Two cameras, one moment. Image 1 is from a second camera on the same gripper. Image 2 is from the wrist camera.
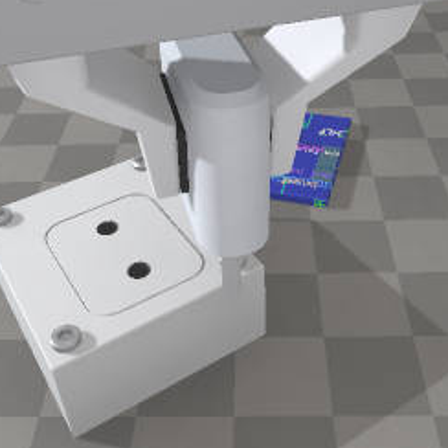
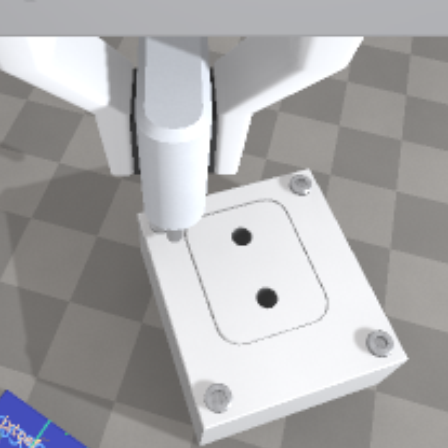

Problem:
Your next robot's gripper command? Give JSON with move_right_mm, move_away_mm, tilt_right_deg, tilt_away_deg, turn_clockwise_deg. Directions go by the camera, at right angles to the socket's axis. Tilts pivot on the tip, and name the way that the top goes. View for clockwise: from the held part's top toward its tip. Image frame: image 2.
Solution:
{"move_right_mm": 24.0, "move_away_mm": -13.4, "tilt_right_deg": 1, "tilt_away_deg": -1, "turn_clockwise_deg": -16}
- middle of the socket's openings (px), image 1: (122, 248)
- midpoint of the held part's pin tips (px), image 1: (221, 264)
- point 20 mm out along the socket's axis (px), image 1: (110, 186)
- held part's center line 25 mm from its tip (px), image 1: (216, 181)
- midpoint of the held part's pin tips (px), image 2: (174, 206)
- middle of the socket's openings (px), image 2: (253, 266)
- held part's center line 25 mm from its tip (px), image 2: (174, 154)
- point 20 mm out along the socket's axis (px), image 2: (263, 232)
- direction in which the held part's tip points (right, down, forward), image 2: [-0.02, 0.57, 0.82]
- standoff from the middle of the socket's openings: 4 mm
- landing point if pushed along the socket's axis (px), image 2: (174, 212)
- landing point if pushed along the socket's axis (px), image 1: (221, 274)
